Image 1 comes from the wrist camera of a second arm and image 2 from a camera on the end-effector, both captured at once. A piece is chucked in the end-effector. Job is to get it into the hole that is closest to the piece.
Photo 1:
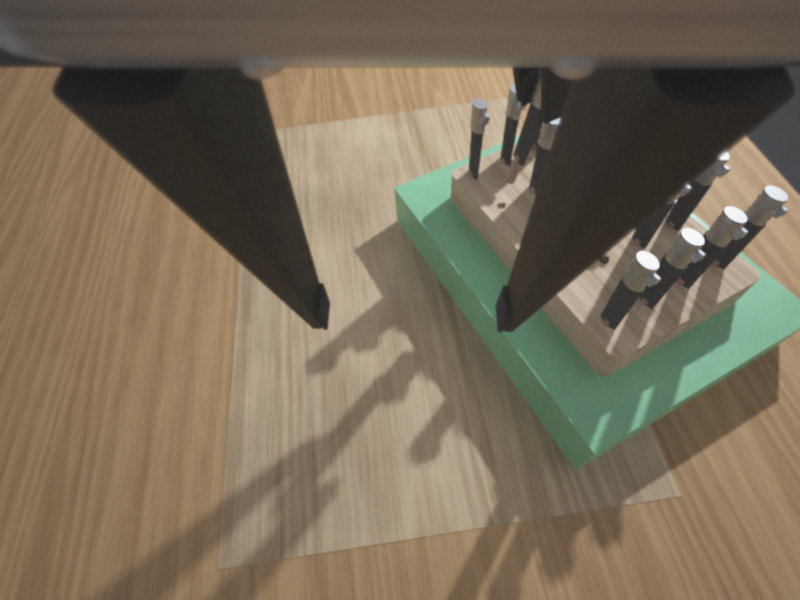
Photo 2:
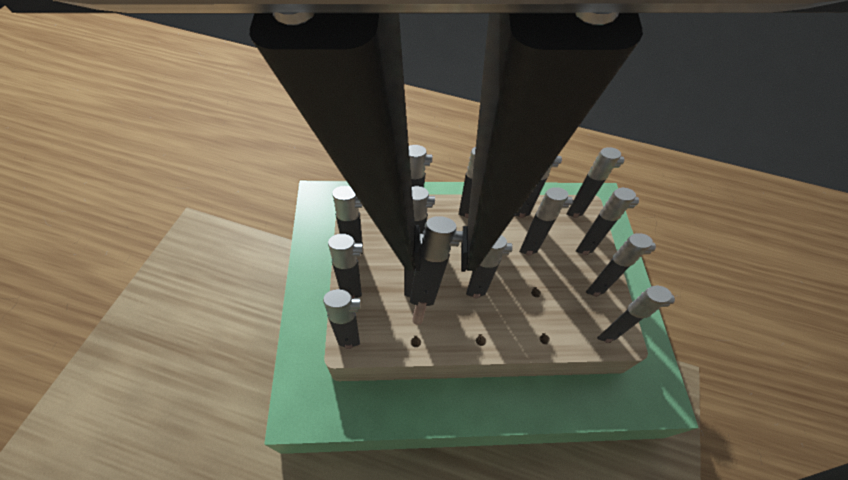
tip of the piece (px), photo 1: (510, 181)
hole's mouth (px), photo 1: (501, 205)
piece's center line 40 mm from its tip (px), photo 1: (534, 118)
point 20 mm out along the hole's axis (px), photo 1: (505, 179)
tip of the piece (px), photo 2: (417, 320)
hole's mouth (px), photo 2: (415, 342)
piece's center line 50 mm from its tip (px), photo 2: (435, 249)
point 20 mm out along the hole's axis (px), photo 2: (417, 325)
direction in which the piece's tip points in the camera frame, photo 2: [-0.14, 0.61, 0.78]
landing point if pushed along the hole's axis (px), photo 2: (415, 334)
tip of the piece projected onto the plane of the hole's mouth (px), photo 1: (506, 203)
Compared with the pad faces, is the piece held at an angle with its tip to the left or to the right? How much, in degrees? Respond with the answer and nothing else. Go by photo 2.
left, 9°
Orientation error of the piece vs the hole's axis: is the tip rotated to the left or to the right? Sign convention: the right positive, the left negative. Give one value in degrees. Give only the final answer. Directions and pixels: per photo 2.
-4
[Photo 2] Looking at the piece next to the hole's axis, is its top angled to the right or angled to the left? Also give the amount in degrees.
right, 4°
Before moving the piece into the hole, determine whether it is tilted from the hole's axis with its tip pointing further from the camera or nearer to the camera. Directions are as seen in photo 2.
nearer
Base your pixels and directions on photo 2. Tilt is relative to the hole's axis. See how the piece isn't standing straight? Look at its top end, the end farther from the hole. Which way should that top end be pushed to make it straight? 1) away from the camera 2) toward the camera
2
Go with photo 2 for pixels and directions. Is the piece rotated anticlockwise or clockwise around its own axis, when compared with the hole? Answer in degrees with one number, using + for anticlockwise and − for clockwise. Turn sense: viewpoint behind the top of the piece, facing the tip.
-4
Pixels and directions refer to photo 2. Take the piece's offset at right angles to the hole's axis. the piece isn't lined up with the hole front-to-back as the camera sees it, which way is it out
back, away from the camera
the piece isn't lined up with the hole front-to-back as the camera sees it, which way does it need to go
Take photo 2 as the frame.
forward, toward the camera
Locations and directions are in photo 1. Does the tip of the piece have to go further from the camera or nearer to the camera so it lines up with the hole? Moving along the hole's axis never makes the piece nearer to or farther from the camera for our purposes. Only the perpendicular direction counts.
nearer
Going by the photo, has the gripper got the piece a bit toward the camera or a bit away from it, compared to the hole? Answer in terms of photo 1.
A bit away from the camera, 2.4 mm.
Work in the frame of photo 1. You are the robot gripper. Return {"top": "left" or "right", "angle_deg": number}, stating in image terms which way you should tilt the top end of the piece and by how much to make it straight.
{"top": "left", "angle_deg": 7}
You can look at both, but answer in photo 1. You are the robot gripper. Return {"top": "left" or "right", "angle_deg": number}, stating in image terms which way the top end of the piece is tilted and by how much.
{"top": "right", "angle_deg": 7}
